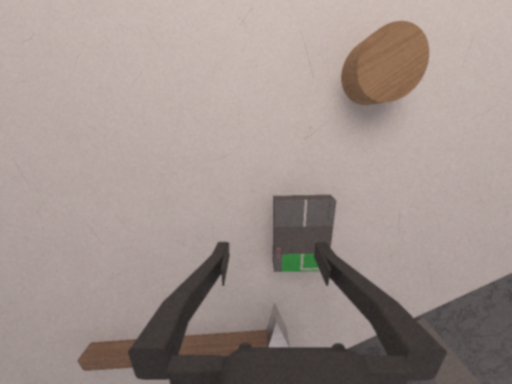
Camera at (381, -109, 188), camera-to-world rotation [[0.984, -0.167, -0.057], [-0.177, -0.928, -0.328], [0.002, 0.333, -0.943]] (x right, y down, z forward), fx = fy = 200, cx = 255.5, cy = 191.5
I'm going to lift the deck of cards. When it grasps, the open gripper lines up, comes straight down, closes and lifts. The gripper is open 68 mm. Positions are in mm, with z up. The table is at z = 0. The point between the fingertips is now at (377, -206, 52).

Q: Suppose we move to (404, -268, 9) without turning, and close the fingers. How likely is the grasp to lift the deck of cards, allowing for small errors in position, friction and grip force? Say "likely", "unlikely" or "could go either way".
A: could go either way
